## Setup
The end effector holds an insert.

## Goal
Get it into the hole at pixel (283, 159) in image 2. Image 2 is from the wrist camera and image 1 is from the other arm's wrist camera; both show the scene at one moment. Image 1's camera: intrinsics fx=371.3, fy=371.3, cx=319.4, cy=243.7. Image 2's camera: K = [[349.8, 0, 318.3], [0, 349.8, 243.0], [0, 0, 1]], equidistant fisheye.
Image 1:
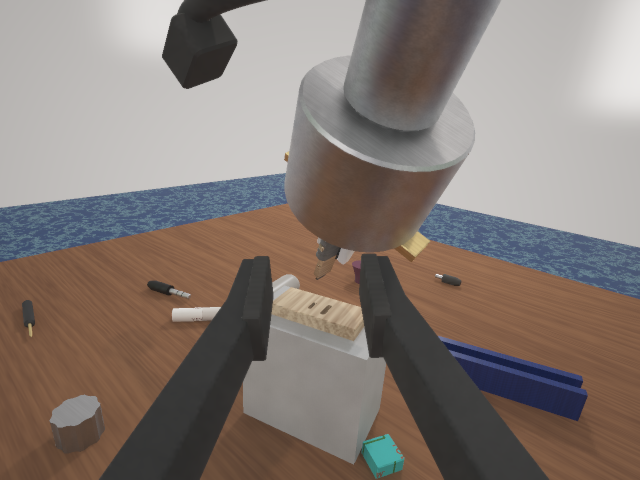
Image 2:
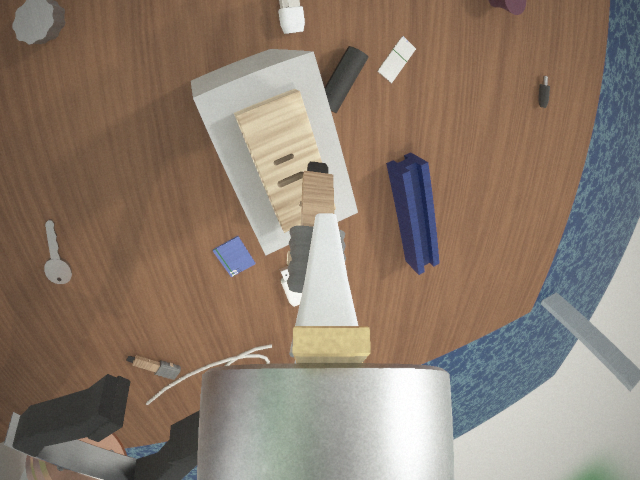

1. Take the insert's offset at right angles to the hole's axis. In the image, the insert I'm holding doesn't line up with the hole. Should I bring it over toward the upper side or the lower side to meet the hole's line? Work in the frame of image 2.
lower
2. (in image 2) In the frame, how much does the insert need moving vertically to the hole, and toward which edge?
2.9 mm, toward the bottom edge
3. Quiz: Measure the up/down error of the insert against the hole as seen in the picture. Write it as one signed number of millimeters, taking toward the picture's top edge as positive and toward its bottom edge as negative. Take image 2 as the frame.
+2.9 mm
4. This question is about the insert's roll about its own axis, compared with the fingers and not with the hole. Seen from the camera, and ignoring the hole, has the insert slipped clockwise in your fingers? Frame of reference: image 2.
Yes
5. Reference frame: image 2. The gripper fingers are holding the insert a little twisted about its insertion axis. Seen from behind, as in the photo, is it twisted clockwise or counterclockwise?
Clockwise
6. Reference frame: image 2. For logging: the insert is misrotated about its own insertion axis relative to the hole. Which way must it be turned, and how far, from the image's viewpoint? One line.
counterclockwise 23 degrees
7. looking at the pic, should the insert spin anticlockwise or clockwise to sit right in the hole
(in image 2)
anticlockwise
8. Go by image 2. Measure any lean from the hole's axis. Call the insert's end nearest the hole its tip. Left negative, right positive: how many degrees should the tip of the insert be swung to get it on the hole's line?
-18°
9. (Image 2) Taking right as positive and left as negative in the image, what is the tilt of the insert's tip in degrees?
18°
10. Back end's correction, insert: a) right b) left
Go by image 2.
a
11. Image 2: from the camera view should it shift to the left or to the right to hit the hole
to the left
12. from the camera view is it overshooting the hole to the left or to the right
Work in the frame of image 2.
to the right
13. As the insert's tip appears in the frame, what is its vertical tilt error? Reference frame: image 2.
Tip tilted up
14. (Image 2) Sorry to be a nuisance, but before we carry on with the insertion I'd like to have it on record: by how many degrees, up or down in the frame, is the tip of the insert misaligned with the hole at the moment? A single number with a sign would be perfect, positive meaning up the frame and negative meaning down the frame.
+29°
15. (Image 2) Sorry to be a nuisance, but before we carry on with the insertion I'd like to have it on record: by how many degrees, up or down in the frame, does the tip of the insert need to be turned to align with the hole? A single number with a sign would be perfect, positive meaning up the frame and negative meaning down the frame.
-29°
